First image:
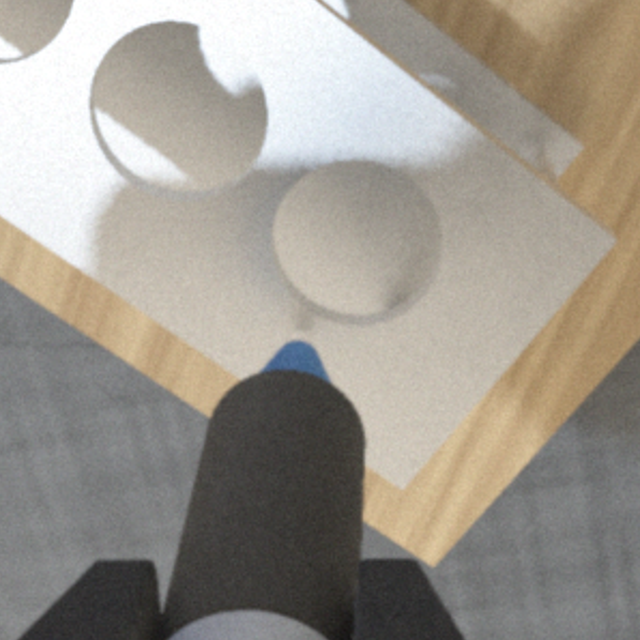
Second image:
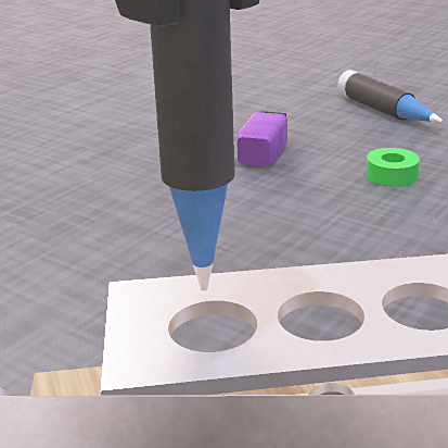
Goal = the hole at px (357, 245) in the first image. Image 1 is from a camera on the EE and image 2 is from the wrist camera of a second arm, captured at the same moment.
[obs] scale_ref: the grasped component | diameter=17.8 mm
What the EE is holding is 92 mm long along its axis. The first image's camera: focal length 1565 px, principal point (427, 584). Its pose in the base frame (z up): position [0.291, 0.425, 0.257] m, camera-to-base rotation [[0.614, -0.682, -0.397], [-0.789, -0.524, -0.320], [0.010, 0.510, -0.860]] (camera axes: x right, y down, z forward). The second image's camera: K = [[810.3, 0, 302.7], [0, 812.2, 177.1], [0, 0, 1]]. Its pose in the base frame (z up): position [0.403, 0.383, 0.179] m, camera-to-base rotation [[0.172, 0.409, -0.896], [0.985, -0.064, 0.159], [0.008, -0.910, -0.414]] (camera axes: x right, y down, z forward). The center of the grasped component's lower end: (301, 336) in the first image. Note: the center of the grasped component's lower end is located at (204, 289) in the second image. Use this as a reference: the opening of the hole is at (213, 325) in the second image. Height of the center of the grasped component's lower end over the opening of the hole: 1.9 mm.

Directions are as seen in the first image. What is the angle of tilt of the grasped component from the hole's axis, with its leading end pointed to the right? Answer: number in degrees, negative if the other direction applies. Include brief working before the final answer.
Leading end at (301, 336)
50 mm back along its center line: (276, 515)
If it were straight, that would be at (272, 518)
The difference has a component of 3.7 px to the right
At about 9.81 px/mm, that's 3.7 / 9.81 = 0.4 mm
Its tail end leans asin(0.4 / 50) = 0° that way
=> 0

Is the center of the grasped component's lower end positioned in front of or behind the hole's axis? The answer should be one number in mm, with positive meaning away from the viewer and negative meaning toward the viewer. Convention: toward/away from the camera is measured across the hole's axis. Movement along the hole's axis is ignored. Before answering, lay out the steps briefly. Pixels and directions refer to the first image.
The first image: leading end at (301, 336), hole at (357, 245)
The second image: leading end at (204, 289), hole at (213, 325)
Let g be the gap along the axis, d the offset away from the first image's camera, and s the offset to the right in the first image
s ≈ -5.6 mm
In the first image it looks 12.3 mm out along the axis: 0.32 g + 0.95 d + 0.04 s = 12.3
In the second image it looks 9.3 mm out along the axis: 0.82 g + 0.48 d - 0.3 s = 9.3
Solving: g = 2.0 mm, d = 12.5 mm
=> 12.5

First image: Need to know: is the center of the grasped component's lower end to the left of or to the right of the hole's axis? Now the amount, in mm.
Left, 5.6 mm
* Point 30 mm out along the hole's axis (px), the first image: (349, 332)
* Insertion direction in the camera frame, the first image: [-0.01, -0.51, 0.86]
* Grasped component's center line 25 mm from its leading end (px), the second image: (199, 203)
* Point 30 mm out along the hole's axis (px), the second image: (208, 216)
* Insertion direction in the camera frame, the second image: [-0.01, 0.91, 0.41]
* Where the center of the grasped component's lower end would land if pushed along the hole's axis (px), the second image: (204, 295)
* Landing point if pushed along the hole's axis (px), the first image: (302, 330)
